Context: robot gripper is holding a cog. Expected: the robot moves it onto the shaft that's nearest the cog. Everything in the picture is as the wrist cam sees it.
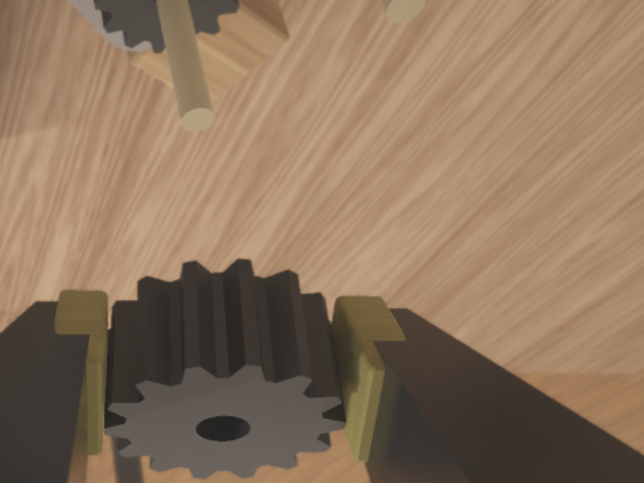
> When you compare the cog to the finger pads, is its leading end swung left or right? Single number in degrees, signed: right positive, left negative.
0.0
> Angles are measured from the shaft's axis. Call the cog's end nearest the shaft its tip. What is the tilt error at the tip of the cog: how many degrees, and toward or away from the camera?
8.4° away from the camera
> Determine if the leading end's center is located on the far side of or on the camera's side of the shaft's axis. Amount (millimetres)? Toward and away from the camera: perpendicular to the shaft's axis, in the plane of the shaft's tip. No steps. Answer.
Camera's side, 10.9 mm
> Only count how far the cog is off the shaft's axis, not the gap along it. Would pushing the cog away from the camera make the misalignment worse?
No
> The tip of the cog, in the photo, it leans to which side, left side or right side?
right
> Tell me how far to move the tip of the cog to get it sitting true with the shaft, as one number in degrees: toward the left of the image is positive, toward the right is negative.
6.5°
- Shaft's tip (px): (197, 120)
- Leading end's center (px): (217, 328)
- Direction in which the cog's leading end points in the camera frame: [0.02, -0.81, 0.59]
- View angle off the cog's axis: 55.3°
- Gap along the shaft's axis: 47.1 mm
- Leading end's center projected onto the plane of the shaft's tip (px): (168, 82)
